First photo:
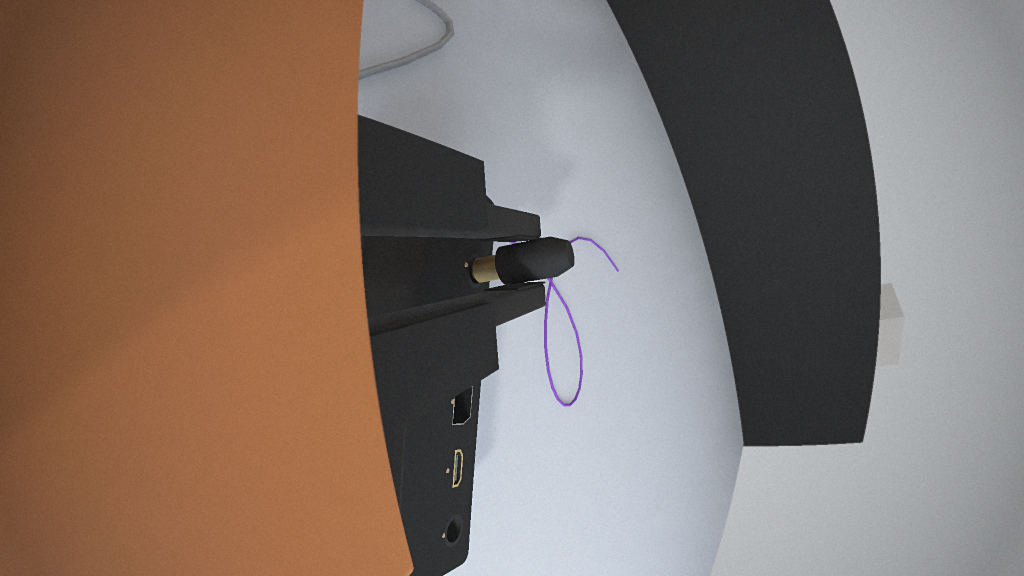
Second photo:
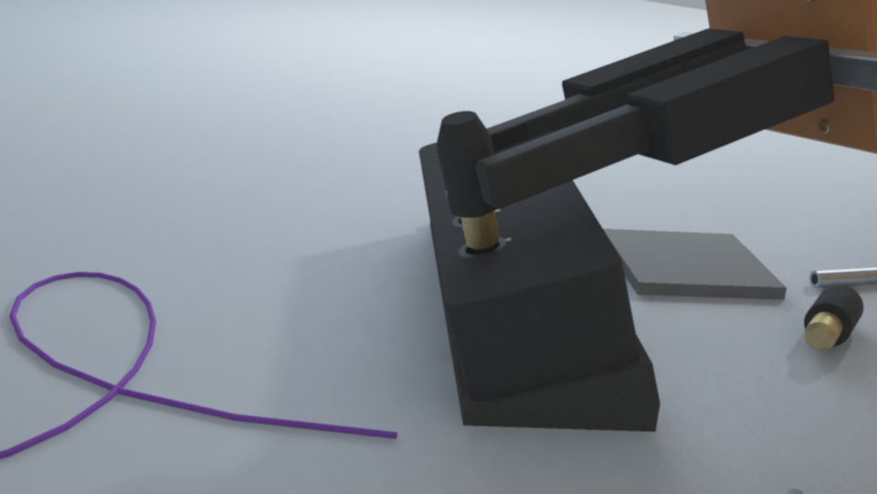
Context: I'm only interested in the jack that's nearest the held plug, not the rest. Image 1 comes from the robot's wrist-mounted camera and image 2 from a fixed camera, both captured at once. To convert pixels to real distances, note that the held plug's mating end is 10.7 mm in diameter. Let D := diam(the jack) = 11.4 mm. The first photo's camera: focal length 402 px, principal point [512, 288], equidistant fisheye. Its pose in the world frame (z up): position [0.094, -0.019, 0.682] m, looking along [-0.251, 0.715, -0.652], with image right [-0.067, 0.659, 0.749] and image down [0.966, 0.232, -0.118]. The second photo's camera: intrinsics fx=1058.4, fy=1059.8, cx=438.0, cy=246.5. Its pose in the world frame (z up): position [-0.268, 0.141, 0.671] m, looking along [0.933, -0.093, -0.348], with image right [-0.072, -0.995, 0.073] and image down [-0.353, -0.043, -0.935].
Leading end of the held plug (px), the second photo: [483, 244]
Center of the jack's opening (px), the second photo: [482, 247]
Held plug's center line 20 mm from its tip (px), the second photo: [472, 187]
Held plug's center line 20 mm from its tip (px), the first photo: [517, 263]
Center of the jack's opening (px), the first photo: [475, 270]
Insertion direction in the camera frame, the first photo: [-0.92, 0.04, 0.40]
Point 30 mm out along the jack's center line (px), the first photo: [539, 266]

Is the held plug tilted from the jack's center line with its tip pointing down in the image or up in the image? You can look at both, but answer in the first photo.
Down

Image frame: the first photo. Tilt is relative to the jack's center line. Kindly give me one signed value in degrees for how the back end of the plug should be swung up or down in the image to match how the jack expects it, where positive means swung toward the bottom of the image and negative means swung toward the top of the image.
+6°
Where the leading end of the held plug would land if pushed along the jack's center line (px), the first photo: [474, 271]

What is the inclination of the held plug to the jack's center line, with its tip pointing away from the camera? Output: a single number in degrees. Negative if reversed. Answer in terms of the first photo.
0
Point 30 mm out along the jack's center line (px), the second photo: [460, 158]
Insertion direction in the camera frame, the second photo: [0.24, 0.90, 0.36]

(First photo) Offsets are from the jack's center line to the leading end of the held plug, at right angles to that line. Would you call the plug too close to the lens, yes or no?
Yes
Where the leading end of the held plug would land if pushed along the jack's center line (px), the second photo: [484, 246]
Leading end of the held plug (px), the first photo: [475, 271]
